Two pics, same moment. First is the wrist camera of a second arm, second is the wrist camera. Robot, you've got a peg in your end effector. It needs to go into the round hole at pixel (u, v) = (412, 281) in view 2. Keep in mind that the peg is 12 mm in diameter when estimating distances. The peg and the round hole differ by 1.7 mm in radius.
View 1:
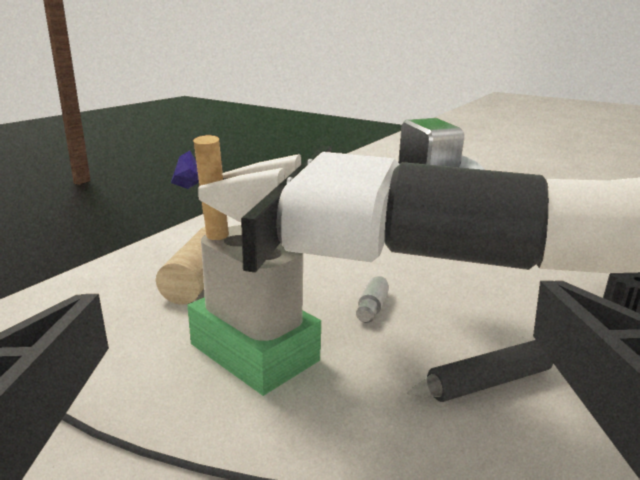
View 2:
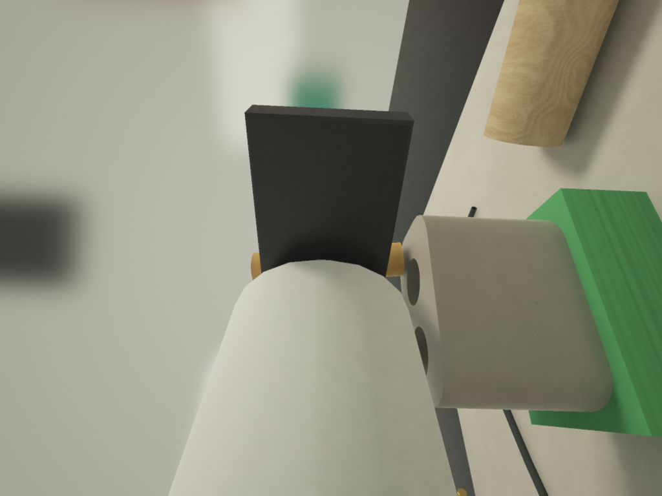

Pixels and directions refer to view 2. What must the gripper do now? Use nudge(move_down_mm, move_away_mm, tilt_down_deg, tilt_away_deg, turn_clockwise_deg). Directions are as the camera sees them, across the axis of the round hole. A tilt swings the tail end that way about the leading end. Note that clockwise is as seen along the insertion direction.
nudge(7.6, -9.2, -6, -5, 0)
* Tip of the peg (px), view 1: [217, 234]
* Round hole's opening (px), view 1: [238, 240]
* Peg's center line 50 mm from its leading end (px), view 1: [207, 145]
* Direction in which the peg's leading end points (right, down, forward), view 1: [0.00, 0.86, 0.51]
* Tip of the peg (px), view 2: [401, 259]
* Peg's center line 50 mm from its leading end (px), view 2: [263, 268]
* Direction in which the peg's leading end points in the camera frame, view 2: [1.00, -0.07, -0.05]
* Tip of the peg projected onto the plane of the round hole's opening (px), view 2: [406, 259]
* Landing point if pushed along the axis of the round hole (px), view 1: [217, 237]
